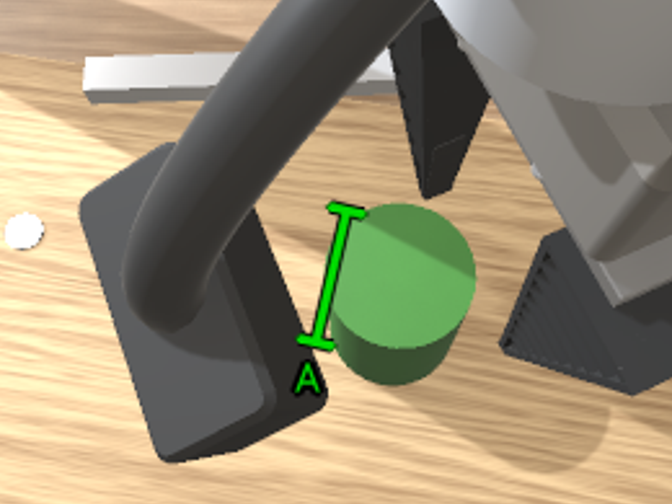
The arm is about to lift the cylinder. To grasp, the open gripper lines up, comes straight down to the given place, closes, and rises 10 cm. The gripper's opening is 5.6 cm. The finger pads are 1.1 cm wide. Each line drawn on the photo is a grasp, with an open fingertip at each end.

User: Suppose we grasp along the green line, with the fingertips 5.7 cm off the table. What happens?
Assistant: It slips out as the fingers close.
